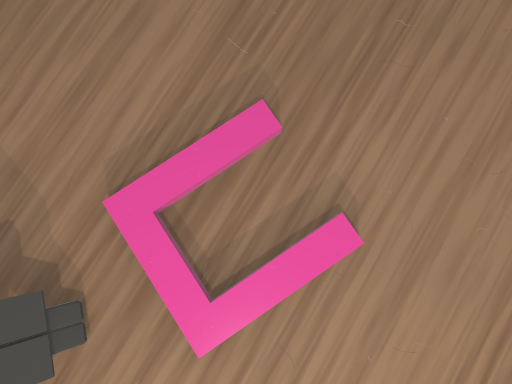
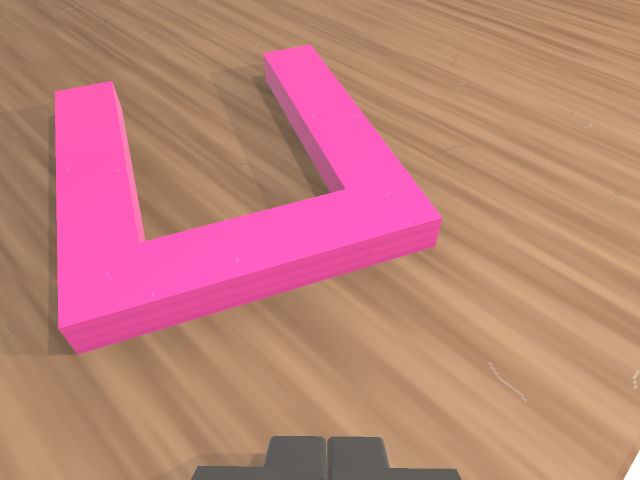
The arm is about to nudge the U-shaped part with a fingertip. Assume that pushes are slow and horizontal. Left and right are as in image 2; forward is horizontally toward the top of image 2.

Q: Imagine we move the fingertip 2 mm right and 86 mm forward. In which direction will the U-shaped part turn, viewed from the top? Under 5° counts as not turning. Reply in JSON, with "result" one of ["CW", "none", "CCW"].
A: {"result": "CCW"}

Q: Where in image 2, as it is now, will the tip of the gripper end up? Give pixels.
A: [329, 201]

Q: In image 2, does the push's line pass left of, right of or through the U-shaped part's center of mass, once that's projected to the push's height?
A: Right of it
